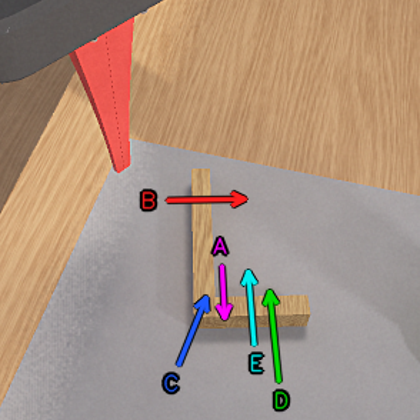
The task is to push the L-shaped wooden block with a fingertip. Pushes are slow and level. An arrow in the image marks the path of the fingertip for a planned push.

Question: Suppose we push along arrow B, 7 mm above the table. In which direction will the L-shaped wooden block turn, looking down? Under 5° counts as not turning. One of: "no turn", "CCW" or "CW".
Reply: CW
